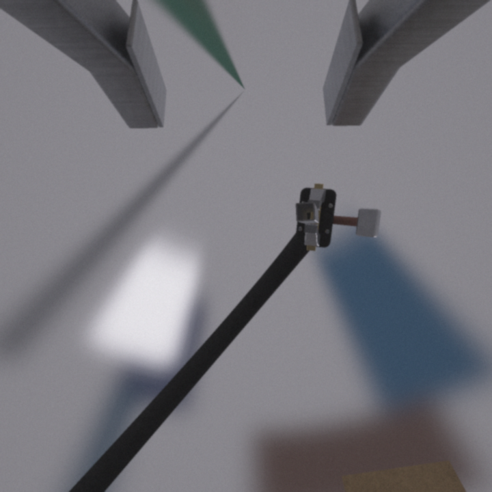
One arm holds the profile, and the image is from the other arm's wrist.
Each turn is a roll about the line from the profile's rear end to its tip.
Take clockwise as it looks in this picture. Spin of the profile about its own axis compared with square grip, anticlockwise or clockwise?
anticlockwise
